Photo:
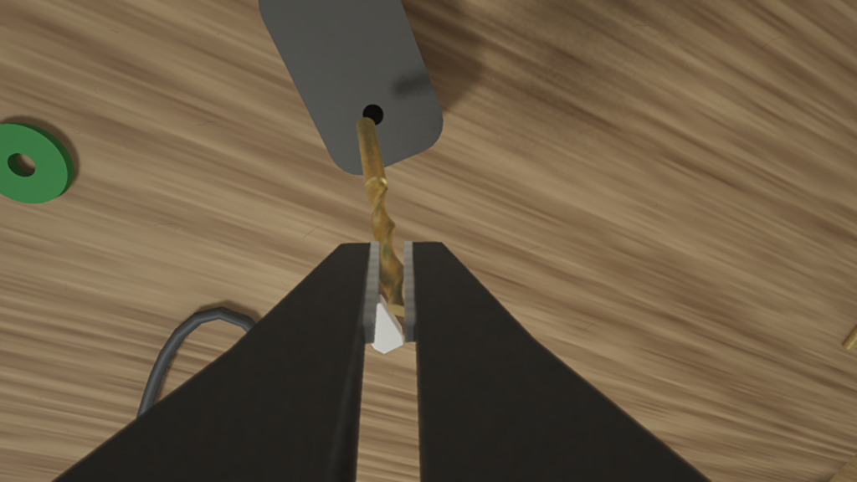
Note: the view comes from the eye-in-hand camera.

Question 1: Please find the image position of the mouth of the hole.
(373, 114)

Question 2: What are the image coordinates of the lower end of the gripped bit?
(365, 125)

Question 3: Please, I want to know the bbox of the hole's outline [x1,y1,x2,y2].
[362, 104, 383, 125]

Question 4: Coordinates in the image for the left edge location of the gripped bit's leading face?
(358, 125)

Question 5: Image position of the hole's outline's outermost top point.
(372, 104)

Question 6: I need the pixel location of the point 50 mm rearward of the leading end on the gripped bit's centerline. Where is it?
(381, 216)

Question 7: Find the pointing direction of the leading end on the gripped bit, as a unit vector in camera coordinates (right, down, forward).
[-0.20, -0.66, 0.72]

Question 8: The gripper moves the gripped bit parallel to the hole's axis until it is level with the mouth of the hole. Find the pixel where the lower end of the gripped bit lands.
(366, 117)

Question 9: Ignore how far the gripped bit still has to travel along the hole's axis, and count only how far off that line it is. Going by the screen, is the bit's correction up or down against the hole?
The correction is up on the screen.

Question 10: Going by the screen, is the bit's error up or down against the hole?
The error is down on the screen.

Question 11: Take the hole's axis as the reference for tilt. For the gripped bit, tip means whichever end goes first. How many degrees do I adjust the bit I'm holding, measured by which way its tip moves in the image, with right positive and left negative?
4.4°

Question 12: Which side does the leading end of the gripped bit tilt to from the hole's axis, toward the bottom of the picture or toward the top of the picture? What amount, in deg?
Up, 19.5°

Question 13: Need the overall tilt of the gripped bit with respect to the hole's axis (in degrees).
20.0°
